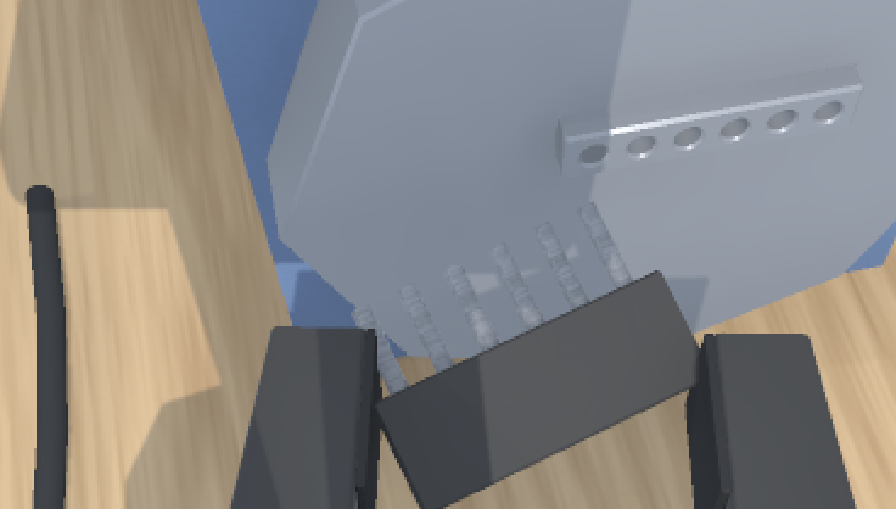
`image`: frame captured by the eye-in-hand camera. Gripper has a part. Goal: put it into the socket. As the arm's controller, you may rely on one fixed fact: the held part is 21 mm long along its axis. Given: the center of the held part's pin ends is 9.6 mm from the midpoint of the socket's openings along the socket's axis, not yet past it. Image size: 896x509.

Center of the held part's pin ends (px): (474, 257)
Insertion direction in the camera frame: [-0.19, -0.86, 0.46]
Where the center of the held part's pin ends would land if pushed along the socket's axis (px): (455, 183)
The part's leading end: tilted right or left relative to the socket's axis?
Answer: Left
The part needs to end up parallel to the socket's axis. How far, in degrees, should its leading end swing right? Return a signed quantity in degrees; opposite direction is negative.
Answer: 9
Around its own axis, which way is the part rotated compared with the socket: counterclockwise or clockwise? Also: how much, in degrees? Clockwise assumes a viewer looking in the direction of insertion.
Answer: Clockwise, 1 degree
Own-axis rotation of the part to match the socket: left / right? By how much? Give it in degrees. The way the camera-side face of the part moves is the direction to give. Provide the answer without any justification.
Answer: Left, 1 degree
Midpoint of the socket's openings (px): (712, 134)
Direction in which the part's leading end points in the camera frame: [-0.44, -0.90, 0.07]
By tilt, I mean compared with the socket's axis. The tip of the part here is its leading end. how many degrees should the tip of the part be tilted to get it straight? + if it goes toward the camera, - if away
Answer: -26°
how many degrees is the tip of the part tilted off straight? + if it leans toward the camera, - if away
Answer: +26°
